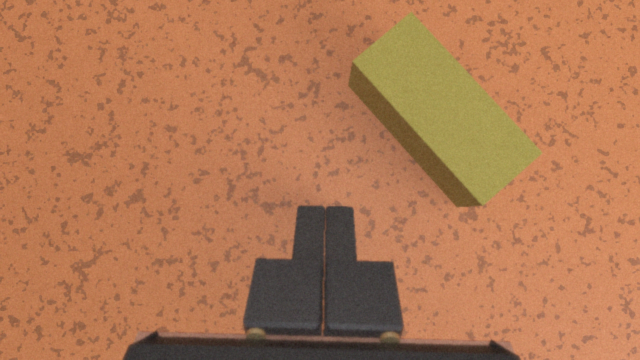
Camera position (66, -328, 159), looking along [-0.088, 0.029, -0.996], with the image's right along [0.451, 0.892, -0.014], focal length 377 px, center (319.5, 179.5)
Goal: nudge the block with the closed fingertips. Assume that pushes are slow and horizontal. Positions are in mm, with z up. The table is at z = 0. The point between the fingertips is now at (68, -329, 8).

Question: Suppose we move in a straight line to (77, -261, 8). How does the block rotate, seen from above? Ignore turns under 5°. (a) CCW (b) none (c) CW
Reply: a

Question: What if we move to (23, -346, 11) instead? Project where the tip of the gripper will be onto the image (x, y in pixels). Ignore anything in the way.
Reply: (237, 137)
